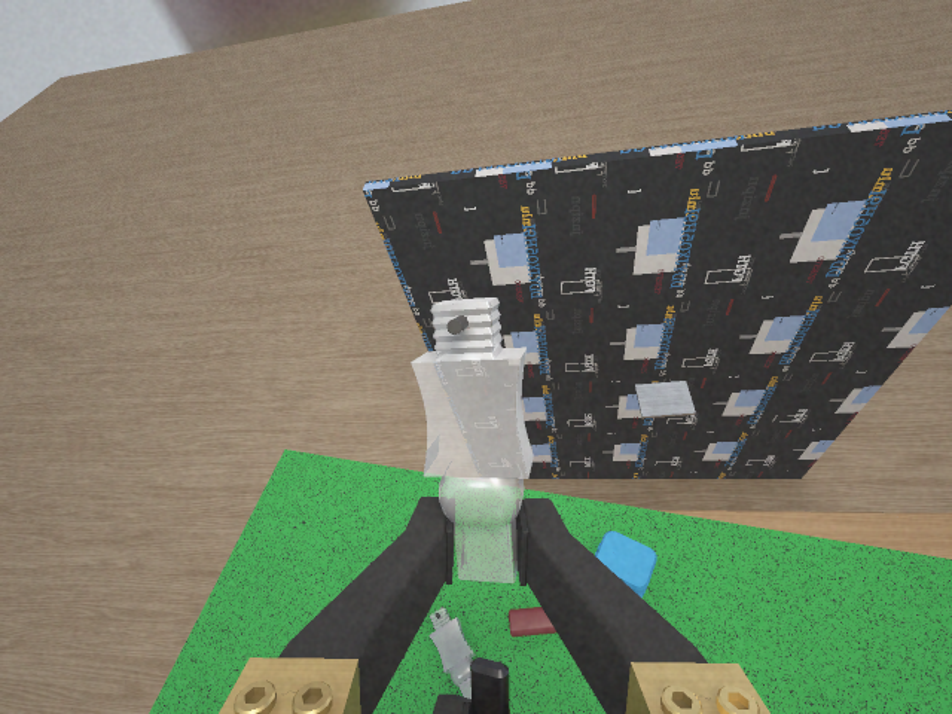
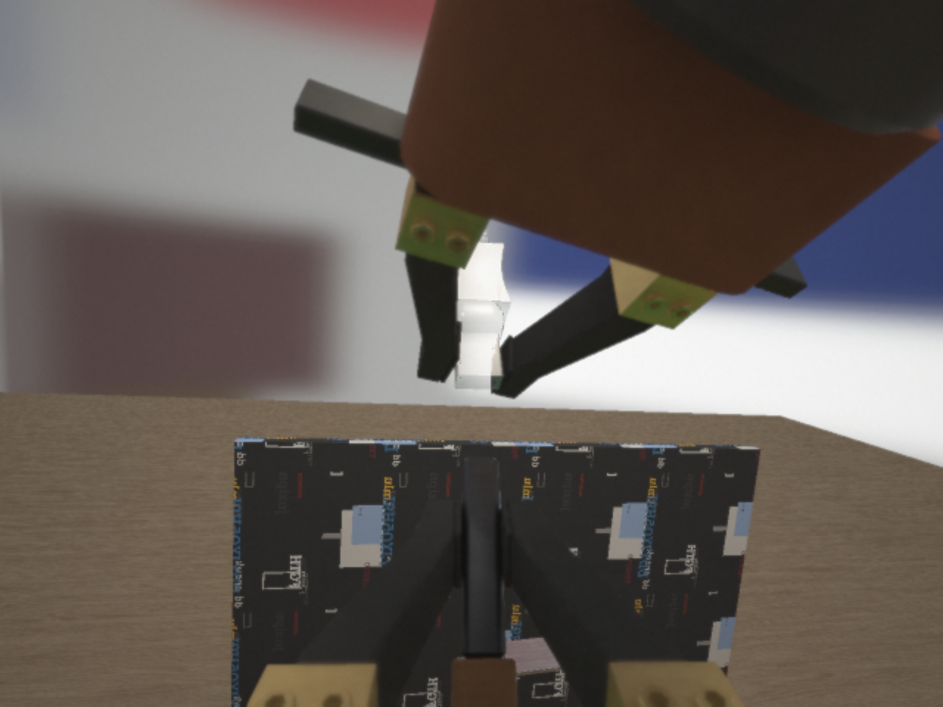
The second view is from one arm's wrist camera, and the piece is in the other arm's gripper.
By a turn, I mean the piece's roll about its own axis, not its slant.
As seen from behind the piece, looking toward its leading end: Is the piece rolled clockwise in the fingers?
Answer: yes
